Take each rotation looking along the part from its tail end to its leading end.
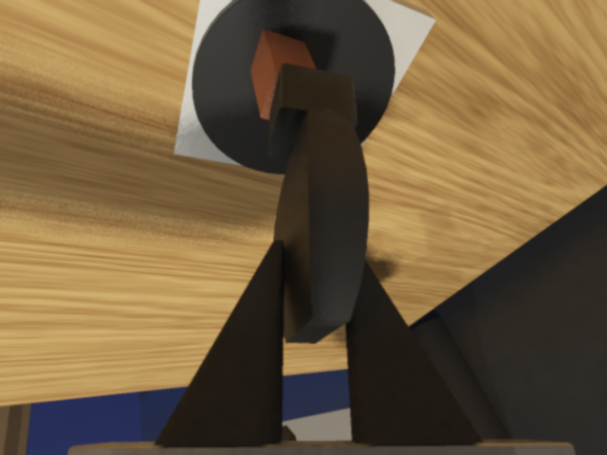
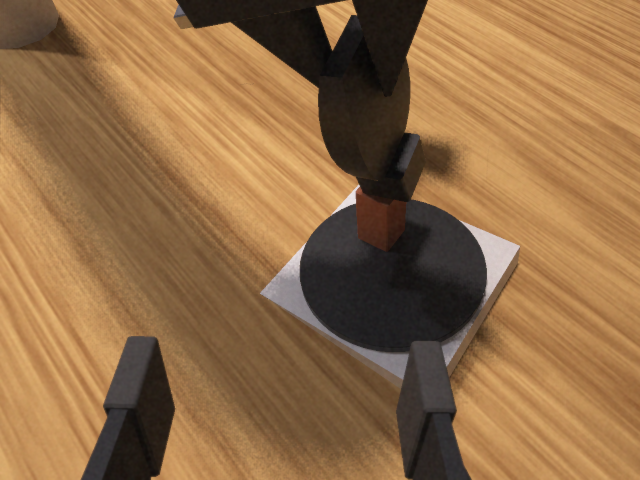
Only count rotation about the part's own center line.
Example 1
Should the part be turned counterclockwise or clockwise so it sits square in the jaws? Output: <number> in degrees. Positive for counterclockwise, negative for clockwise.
15.6
